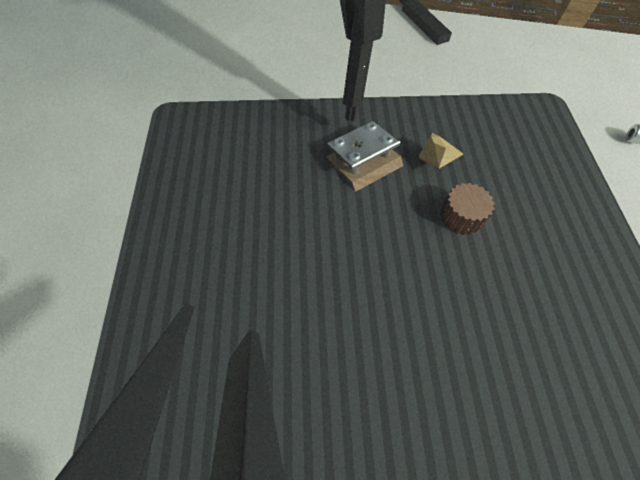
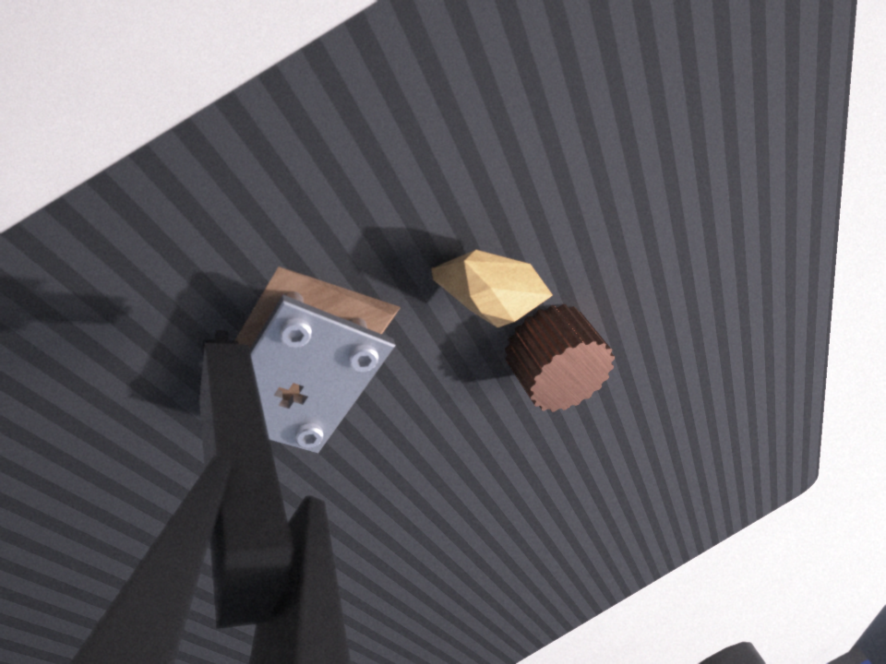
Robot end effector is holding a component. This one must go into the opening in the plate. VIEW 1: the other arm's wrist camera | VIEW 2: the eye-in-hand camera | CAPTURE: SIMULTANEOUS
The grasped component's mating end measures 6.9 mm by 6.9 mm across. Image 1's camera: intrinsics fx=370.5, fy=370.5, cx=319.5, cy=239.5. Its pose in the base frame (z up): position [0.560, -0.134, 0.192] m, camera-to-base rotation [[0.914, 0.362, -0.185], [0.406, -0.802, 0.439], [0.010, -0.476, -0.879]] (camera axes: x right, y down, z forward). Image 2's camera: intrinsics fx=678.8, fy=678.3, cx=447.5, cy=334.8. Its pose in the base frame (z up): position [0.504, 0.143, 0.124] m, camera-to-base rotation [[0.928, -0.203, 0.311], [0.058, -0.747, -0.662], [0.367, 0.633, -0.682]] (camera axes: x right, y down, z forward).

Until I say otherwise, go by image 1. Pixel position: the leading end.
(350, 119)
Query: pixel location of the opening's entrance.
(357, 144)
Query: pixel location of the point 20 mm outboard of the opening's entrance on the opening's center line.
(357, 117)
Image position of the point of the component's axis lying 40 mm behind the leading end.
(359, 57)
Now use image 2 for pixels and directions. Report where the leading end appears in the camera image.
(219, 344)
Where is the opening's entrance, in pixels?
(291, 396)
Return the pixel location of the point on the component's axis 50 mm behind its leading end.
(242, 501)
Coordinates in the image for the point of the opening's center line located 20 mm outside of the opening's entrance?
(296, 459)
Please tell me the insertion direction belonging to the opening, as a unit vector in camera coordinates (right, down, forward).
[-0.24, -0.58, 0.78]
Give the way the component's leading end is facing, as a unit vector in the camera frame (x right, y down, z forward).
[-0.34, -0.44, 0.83]
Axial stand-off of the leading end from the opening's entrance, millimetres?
2.9 mm
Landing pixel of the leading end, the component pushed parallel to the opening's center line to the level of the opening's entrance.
(220, 336)
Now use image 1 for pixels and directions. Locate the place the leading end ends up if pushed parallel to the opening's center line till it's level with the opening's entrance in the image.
(350, 122)
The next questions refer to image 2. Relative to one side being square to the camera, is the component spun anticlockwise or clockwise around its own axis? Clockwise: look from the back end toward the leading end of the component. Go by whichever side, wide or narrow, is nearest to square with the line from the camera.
clockwise
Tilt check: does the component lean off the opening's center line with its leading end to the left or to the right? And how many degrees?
left, 5 deg
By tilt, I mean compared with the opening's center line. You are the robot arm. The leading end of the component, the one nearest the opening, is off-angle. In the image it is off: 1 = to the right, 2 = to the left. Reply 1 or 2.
2
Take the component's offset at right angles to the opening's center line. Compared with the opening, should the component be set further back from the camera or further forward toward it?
Further back
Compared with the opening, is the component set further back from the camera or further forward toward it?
Further forward
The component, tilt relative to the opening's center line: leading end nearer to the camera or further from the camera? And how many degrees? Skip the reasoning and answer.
further, 9 deg
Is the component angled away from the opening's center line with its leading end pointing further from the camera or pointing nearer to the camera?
further
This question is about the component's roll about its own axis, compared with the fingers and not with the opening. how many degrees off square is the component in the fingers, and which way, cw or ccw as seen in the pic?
20° ccw
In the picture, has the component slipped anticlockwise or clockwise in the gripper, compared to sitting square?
anticlockwise
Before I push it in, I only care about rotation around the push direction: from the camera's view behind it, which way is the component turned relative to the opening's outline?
Counterclockwise
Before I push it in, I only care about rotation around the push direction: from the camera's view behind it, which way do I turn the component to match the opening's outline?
Clockwise
